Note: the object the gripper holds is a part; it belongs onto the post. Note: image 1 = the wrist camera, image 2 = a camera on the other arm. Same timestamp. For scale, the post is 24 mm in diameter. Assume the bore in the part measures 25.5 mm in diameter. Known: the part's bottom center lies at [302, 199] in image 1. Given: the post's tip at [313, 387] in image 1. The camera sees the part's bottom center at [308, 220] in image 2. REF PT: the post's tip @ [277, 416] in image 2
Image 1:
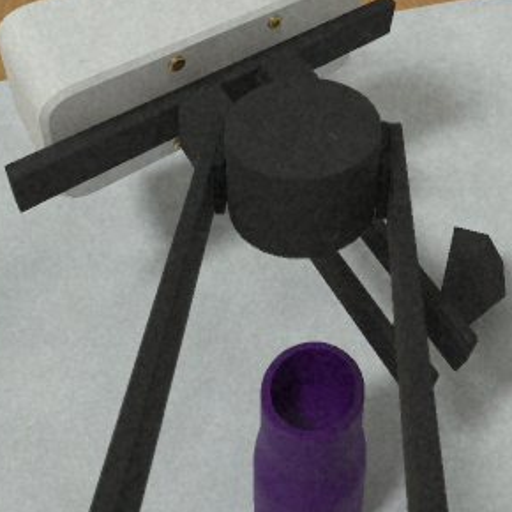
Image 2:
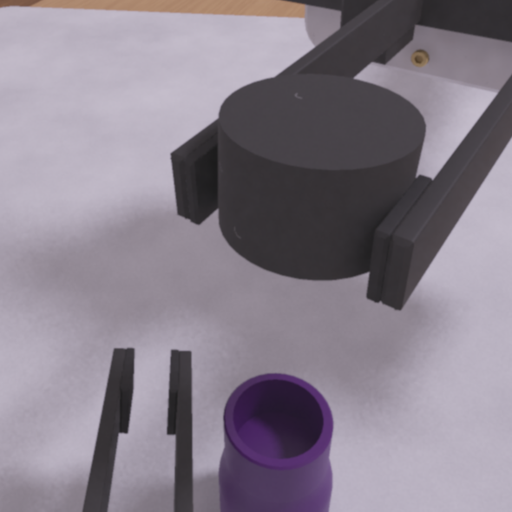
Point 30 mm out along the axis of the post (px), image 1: [316, 292]
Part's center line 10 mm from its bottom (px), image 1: [303, 160]
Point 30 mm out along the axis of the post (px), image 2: [282, 322]
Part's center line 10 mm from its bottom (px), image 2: [314, 167]
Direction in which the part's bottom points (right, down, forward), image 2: [0.01, 0.82, 0.58]
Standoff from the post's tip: 56 mm
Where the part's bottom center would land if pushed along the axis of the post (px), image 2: [293, 422]
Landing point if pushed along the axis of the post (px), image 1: [297, 389]

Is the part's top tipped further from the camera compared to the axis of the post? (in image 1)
No

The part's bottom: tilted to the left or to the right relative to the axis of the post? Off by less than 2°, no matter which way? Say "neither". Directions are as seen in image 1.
neither

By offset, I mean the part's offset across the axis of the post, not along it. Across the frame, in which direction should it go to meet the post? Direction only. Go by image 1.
right

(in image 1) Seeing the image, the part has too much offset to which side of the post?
The left

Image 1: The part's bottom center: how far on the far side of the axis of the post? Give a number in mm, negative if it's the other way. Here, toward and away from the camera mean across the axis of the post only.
-1
